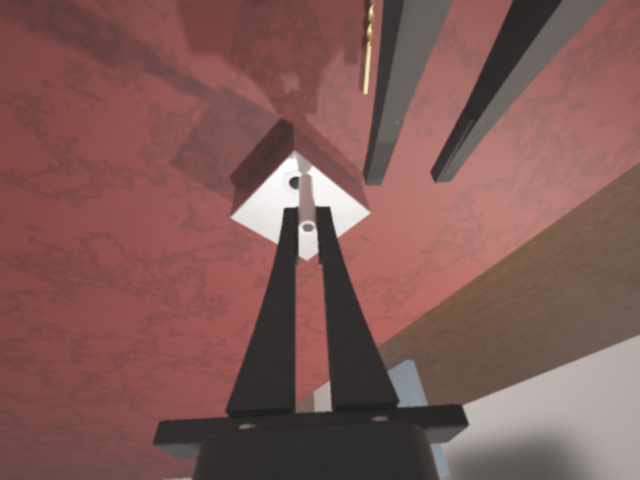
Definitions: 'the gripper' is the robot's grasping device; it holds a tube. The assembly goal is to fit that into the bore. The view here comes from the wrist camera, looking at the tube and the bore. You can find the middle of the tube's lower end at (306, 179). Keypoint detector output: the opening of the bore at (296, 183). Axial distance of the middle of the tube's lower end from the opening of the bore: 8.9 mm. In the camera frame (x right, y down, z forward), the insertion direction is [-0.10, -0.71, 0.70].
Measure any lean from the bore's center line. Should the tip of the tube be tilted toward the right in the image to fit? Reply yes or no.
no
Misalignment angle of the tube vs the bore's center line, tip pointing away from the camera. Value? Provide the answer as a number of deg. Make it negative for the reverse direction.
2
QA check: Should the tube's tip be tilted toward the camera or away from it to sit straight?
The tip should be tilted 2° toward the camera.
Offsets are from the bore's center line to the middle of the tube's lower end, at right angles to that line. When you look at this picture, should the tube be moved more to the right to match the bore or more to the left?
left
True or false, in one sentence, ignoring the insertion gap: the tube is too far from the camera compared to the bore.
False, it is not too far from the camera.
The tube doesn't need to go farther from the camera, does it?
Yes, it does.
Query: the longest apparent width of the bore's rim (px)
15 px
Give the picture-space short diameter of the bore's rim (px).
13 px
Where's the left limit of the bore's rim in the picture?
(288, 183)
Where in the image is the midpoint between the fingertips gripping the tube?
(307, 211)
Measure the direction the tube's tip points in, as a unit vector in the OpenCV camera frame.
[-0.05, -0.69, 0.72]
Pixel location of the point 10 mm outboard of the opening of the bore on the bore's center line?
(297, 191)
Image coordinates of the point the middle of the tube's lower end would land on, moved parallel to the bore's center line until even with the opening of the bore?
(305, 172)
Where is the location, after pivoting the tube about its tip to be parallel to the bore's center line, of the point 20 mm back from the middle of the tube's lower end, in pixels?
(308, 198)
